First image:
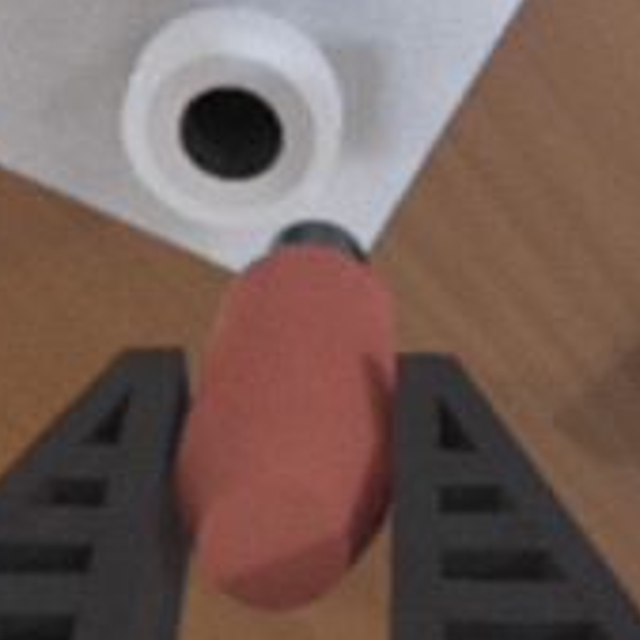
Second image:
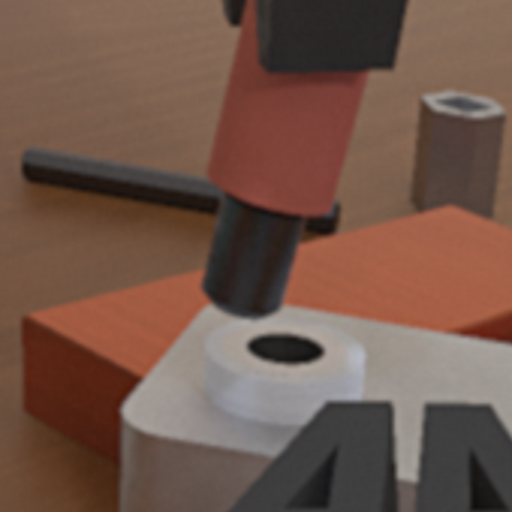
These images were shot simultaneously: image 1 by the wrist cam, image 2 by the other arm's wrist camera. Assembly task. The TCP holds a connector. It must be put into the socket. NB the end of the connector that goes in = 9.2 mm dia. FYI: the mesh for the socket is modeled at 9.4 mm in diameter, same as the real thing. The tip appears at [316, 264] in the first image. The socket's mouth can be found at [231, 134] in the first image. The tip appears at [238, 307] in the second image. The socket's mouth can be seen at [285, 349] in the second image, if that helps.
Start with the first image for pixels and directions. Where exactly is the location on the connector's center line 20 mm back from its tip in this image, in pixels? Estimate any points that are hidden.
[302, 359]
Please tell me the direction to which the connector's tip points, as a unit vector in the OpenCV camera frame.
[-0.02, -0.47, 0.88]
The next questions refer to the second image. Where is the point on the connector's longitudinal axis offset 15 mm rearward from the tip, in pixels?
[271, 180]
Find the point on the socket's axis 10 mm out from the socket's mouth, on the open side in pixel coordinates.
[291, 270]
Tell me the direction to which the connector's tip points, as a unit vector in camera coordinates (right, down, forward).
[-0.32, 0.86, 0.40]
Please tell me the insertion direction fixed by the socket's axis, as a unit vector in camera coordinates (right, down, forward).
[-0.14, 0.86, 0.49]
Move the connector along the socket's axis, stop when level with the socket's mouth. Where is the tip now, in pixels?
[235, 379]
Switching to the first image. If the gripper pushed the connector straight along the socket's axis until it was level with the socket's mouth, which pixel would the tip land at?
[321, 213]
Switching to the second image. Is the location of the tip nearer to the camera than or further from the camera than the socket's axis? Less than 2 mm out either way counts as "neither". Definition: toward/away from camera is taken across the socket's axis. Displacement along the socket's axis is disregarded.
nearer
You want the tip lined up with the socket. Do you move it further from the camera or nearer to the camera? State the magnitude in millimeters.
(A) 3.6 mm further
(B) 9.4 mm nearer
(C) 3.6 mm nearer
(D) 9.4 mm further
D
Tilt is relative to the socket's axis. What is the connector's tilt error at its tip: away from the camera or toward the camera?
The tip is off by 3° toward the camera.
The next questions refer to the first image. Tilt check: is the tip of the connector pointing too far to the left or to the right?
right
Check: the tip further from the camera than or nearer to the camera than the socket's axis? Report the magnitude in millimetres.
6.3 mm further
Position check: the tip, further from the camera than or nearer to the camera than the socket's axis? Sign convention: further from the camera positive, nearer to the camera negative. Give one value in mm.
6.3
